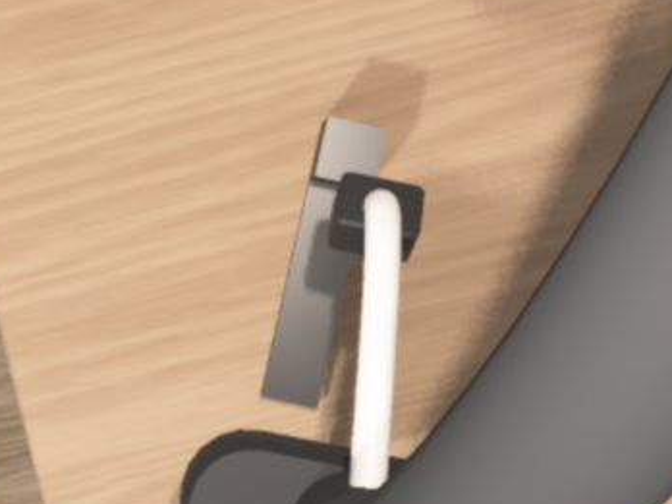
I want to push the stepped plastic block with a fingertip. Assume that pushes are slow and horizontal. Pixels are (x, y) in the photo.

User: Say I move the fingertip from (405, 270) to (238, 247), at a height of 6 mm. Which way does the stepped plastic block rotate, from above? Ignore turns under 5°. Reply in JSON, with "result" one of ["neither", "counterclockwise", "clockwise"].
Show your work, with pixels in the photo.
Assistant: In the photo, it goes mostly left.
The center of mass is at (329, 225).
The push's line passes below the center of mass.
Pushing left, below the center of mass, turns it clockwise.
Answer: {"result": "clockwise"}
